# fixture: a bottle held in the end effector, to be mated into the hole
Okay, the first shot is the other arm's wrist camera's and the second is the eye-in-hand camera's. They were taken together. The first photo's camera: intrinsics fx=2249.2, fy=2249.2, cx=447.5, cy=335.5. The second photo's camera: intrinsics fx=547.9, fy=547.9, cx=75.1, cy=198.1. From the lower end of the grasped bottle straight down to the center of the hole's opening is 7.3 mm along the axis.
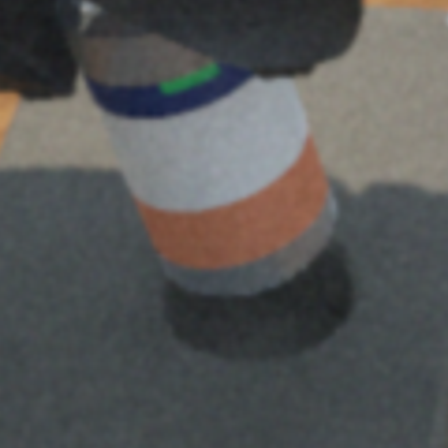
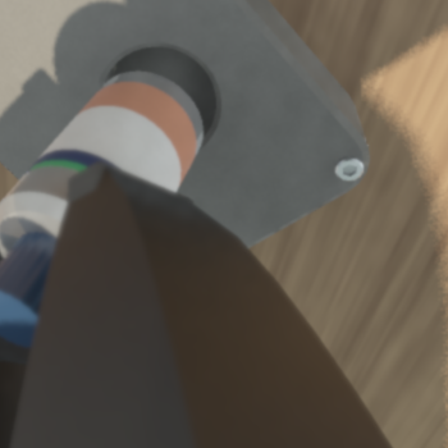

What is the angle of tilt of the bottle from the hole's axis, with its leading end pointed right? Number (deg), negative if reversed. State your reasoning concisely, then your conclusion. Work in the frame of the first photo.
Leading end at [253, 245]
20 mm back along its center line: [205, 122]
If it were straight, that would be at [242, 121]
The difference has a component of 37.2 px left
At about 8.21 px/mm, that's 37.2 / 8.21 = 4.5 mm
Its tail end leans asin(4.5 / 20) = 13° that way, so its leading end points right
Final answer: +13
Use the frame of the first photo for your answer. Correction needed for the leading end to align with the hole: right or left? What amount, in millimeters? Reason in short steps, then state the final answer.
Leading end at [253, 245], hole at [257, 288]
Gap along the axis ≈ 7.3 mm
Pushed straight in, it lands at [257, 288]
Its miss has a component of 0.2 px left
Scale that way ≈ 7.7 px/mm
Offset = 0.2 / 7.7 = 0.0 mm
Final answer: 0.0 mm
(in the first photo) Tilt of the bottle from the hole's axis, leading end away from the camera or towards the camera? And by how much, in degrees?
towards, 4°
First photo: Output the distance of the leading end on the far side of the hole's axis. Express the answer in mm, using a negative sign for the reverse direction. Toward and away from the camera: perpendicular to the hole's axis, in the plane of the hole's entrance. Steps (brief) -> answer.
The first photo: leading end at [253, 245], hole at [257, 288]
The second photo: leading end at [149, 119], hole at [156, 106]
Let g be the gap along the axis, d the offset away from the first photo's camera, and s the offset to the right in the first photo
s ≈ 0.0 mm
In the first photo it looks 5.5 mm out along the axis: 0.75 g + 0.66 d = 5.5
In the second photo it looks 0.0 mm across the axis (right is positive): -0.98 d + 0.18 s = 0.0
Solving: g = 7.3 mm, d = 0.0 mm
Final answer: 0.0
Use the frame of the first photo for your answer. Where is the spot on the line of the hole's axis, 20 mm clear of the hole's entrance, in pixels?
[247, 168]
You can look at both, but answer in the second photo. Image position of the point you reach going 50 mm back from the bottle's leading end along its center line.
[26, 294]
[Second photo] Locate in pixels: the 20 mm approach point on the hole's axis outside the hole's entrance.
[137, 145]
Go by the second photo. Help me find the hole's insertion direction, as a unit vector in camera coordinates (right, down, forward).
[0.30, -0.50, 0.81]
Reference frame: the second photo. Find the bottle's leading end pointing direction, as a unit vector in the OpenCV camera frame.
[0.45, -0.60, 0.66]
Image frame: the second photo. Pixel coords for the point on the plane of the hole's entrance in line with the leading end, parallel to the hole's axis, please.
[156, 106]
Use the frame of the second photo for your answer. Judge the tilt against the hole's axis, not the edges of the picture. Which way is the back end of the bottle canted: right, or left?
It's canted left.
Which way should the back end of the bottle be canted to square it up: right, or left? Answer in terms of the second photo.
It should be canted right.
